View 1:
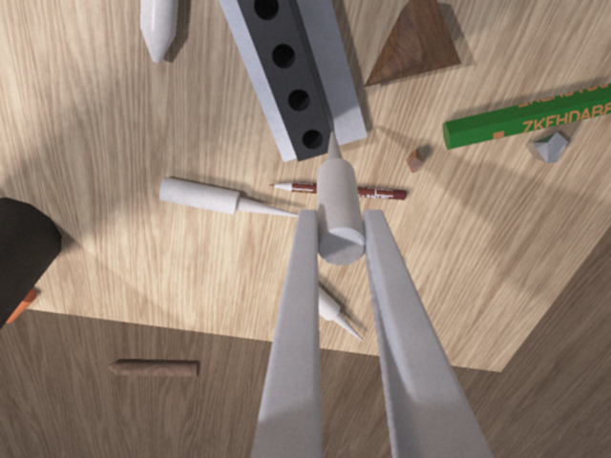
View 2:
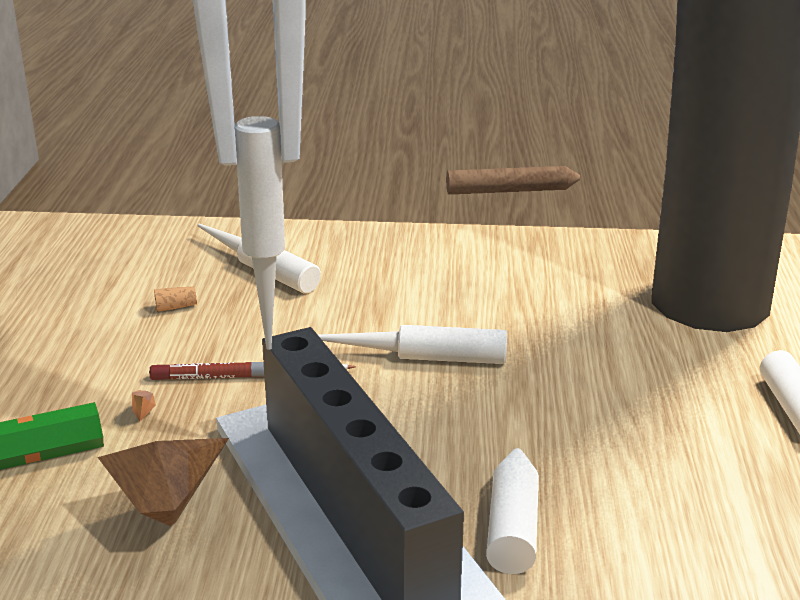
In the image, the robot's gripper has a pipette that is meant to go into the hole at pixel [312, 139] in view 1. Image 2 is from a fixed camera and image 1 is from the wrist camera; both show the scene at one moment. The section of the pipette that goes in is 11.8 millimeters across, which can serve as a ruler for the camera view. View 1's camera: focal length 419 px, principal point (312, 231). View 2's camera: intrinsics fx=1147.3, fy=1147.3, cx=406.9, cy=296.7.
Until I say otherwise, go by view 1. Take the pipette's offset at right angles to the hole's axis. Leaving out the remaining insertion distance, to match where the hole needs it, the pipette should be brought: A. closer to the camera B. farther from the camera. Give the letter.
B

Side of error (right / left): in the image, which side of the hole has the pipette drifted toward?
Right

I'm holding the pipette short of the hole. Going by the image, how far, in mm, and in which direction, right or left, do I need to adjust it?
13 mm, left

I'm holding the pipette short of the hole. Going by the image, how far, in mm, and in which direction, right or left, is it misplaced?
13 mm, right
